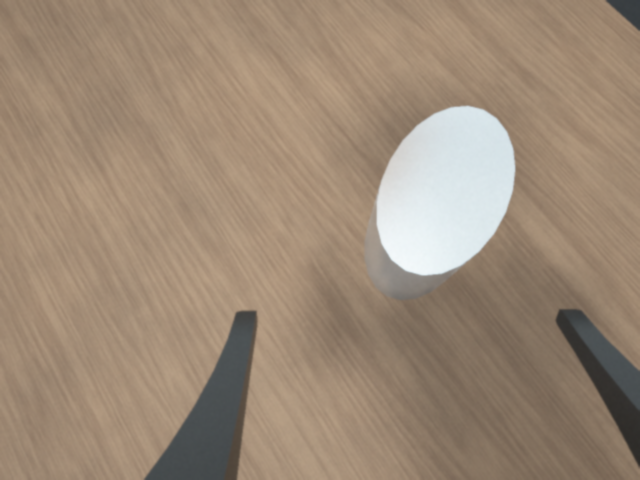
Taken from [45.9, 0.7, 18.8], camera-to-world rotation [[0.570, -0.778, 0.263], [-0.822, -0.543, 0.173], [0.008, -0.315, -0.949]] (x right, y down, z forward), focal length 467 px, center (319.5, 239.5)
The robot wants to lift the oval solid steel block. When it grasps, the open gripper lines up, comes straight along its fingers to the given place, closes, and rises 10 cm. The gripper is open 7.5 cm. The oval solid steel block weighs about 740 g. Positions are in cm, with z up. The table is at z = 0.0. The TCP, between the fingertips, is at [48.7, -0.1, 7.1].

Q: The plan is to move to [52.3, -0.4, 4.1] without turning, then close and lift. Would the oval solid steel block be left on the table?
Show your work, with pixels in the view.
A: Open fingertips: [341, 246] and [566, 245]
Their height above the table: 4.1 cm
Way in: clear.
The fingers overlap it by 0.5 cm from their tips.
They meet a corner or a slope.
That's too steep for friction to hold.
Answer: Yes

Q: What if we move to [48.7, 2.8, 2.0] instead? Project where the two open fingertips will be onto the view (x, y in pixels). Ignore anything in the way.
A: [209, 292] and [415, 291]

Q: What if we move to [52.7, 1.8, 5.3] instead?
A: [291, 186] and [528, 185]

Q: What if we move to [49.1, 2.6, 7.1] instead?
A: [183, 245] and [470, 244]

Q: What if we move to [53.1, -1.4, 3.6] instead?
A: [376, 249] and [595, 248]

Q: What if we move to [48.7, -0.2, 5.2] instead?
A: [266, 328] and [525, 326]

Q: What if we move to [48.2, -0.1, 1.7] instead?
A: [266, 352] and [476, 351]

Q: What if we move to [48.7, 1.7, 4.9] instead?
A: [217, 293] and [465, 291]
